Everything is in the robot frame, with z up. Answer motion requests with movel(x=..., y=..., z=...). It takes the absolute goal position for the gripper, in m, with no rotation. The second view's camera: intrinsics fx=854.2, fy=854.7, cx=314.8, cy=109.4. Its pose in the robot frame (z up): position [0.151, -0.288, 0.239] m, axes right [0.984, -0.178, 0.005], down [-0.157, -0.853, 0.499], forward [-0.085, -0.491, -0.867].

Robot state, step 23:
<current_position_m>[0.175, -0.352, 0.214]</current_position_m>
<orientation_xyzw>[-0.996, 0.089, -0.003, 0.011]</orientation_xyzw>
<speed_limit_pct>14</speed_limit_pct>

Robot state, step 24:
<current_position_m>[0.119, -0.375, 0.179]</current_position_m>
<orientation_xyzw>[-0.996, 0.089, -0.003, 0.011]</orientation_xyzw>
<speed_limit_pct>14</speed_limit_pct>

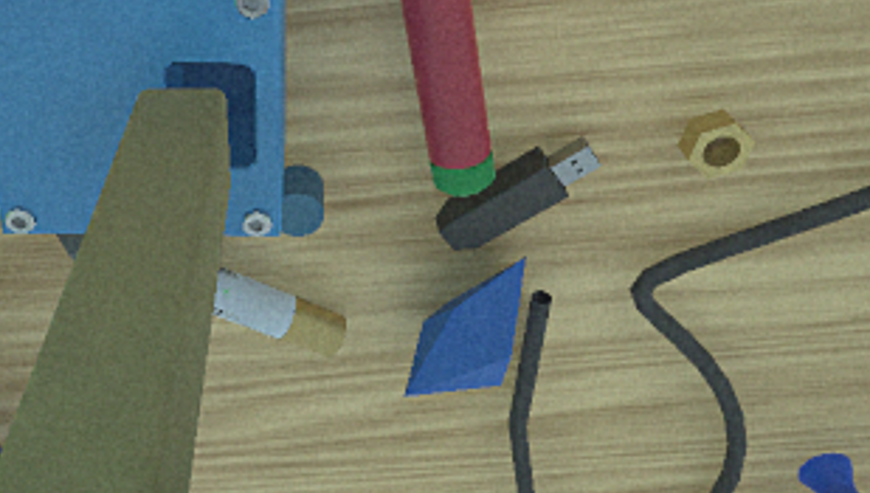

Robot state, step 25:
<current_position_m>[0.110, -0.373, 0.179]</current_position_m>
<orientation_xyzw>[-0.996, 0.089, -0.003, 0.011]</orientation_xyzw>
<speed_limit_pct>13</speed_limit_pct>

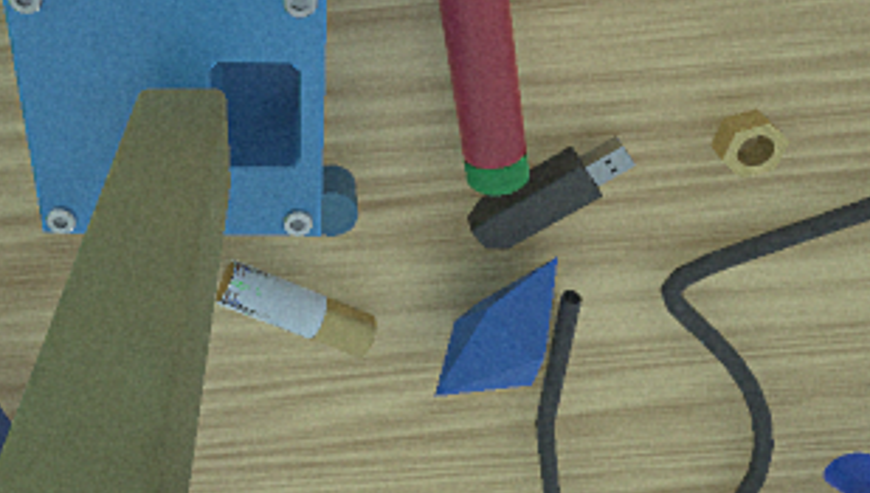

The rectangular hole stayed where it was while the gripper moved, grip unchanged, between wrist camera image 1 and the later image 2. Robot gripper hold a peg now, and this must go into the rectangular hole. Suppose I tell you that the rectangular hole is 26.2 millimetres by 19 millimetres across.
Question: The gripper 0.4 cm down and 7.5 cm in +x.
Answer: movel(x=0.185, y=-0.373, z=0.175)
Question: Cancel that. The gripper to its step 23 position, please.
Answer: movel(x=0.175, y=-0.352, z=0.214)
